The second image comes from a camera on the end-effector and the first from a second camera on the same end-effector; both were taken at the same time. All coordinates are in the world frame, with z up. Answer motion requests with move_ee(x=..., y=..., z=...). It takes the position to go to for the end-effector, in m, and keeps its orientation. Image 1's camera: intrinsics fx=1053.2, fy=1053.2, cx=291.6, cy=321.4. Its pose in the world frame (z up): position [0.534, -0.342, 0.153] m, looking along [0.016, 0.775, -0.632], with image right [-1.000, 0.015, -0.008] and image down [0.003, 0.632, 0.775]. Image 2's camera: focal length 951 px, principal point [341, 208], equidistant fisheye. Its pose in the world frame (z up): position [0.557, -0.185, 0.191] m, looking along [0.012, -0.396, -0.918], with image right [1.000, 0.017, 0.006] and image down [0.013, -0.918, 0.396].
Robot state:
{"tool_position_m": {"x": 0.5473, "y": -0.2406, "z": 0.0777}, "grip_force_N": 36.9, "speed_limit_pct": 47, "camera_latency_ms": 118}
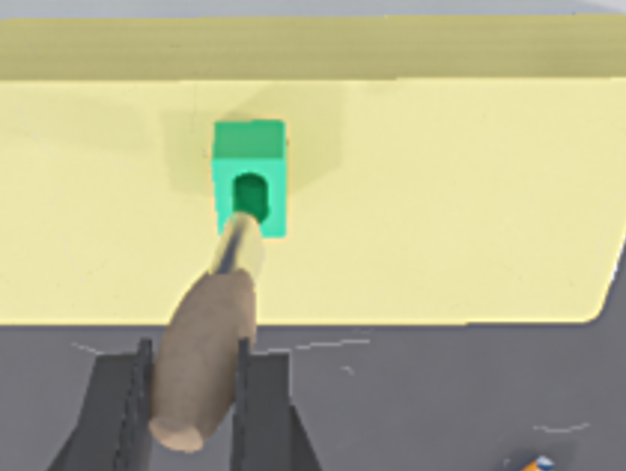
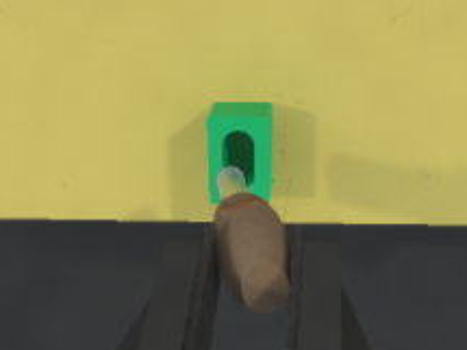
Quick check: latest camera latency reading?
118 ms

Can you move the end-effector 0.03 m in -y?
move_ee(x=0.5473, y=-0.2706, z=0.0777)

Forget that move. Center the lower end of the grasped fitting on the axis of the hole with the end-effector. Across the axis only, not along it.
move_ee(x=0.5473, y=-0.2387, z=0.0777)
